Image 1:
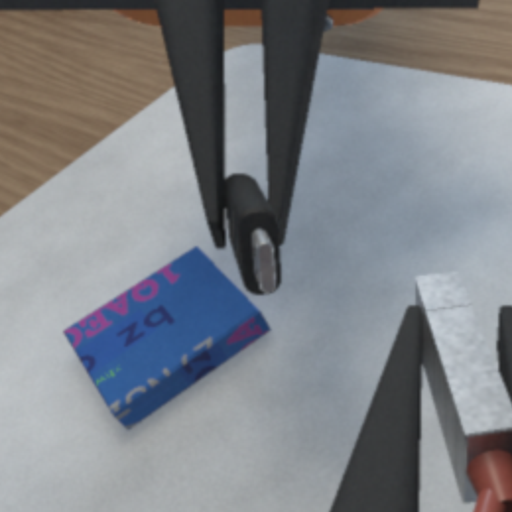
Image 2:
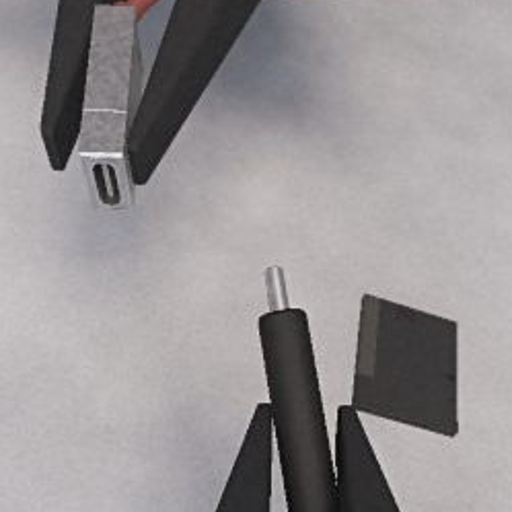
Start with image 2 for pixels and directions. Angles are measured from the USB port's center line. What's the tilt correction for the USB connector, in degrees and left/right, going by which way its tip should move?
9° right

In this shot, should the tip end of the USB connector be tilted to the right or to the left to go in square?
It should be tilted to the right.

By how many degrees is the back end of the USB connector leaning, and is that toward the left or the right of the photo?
9°, toward the right.

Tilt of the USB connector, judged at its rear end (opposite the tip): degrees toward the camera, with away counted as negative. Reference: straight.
-13°

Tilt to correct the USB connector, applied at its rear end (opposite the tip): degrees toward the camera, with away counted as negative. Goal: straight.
13°

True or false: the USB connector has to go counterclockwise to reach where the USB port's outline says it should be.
False.

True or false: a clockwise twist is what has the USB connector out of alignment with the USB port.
False

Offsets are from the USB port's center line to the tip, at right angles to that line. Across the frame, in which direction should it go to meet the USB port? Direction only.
left
